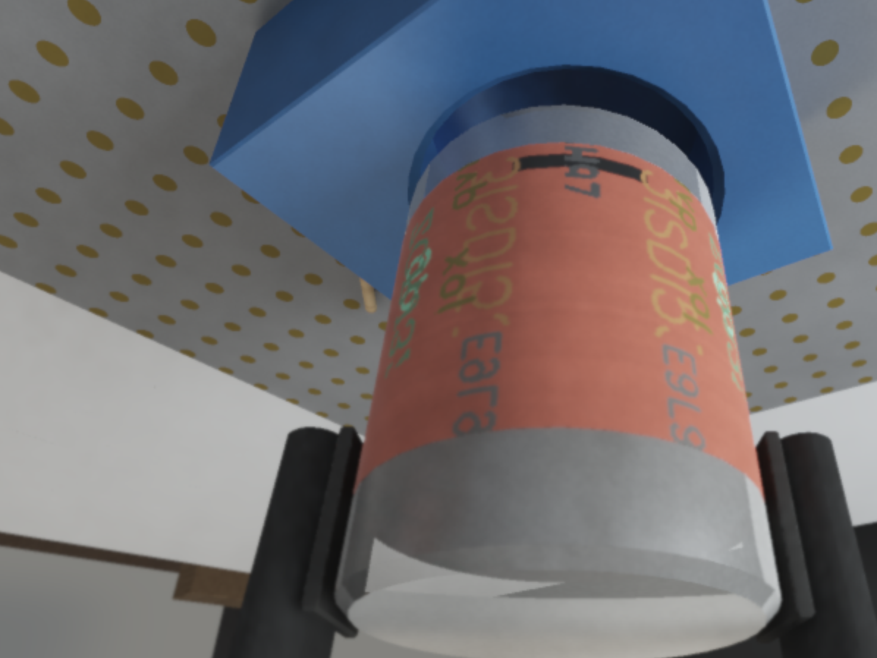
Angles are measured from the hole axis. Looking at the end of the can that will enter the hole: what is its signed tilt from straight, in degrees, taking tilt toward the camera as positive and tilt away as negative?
-4°

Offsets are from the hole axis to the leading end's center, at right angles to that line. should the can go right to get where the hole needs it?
yes

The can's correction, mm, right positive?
1.1 mm

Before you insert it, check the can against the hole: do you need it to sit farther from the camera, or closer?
Farther

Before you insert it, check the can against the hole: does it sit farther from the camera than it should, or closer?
Closer

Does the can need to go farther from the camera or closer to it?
Farther from the camera, by 1.6 mm.
